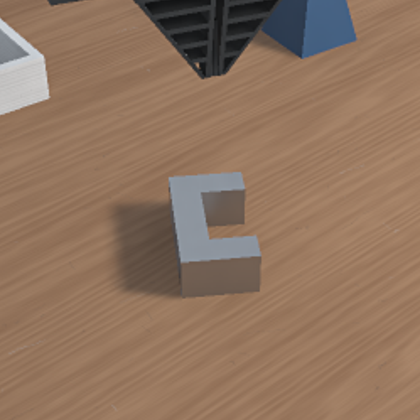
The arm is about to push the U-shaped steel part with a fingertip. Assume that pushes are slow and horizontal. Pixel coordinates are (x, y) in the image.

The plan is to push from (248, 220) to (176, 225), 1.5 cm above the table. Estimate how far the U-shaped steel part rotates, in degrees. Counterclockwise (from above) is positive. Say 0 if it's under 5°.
15
